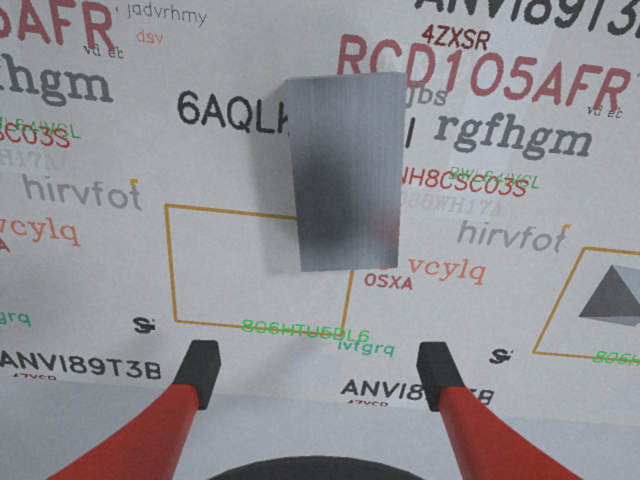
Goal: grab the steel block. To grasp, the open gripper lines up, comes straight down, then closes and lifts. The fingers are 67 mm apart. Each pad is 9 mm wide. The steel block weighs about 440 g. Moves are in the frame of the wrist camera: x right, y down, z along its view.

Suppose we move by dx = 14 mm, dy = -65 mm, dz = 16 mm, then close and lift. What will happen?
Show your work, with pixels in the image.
Open fingertips: (267, 171) and (441, 172)
Their height above the table: 8 mm
Way in: clear.
The fingers overlap it by 13 mm from their tips.
Width at the pads: 38 mm
Once gripped, the pads press on it head-on.
Weight: about 440 g
Center of mass: (345, 176), 1 mm horizontally from the middle of where it's gripped
The pads can hold that.
Answer: It's held firmly, and lifts cleanly.

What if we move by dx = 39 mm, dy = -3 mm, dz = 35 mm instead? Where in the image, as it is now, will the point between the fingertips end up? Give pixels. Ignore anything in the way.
(407, 320)

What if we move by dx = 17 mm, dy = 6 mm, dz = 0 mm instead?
(368, 371)
